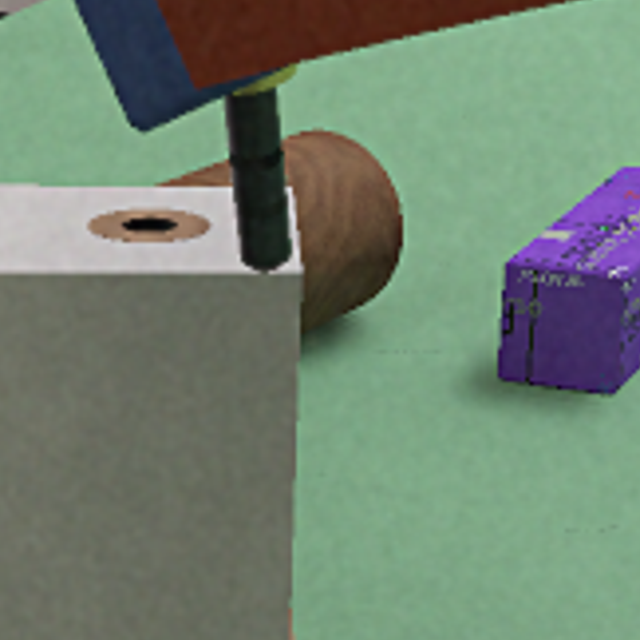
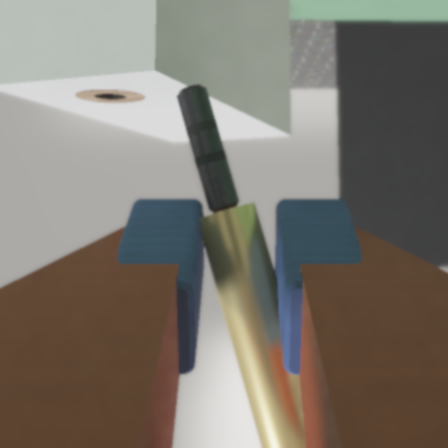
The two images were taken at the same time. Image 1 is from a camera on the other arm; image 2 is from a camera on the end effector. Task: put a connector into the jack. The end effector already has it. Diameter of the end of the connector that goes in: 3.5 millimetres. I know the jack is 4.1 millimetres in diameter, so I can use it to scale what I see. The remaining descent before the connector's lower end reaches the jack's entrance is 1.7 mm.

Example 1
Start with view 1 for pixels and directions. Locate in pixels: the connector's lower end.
(267, 261)
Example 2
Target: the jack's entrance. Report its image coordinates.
(149, 225)
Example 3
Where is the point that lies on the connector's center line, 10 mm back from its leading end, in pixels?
(253, 126)
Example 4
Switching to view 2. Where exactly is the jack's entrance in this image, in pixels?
(110, 96)
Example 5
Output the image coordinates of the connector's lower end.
(190, 87)
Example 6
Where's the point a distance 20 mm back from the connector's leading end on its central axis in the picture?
(241, 264)
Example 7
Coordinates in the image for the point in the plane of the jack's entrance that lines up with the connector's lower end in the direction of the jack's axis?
(190, 73)
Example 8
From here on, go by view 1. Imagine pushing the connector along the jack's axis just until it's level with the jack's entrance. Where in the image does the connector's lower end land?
(266, 286)
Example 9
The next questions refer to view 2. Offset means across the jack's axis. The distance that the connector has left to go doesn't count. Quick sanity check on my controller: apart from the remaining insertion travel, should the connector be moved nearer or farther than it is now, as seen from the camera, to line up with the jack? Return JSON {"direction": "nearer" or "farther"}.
{"direction": "farther"}
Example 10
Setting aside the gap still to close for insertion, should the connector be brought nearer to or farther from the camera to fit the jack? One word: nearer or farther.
farther
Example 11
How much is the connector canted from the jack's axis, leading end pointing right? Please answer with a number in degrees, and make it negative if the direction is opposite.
-16
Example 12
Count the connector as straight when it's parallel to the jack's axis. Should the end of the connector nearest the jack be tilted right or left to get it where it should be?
right
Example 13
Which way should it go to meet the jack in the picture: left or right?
Left
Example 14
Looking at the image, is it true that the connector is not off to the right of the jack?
No
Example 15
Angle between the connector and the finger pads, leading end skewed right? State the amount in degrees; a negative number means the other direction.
-16
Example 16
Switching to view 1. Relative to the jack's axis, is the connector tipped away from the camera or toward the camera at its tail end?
toward
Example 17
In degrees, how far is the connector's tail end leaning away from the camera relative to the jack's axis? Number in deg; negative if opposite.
-15
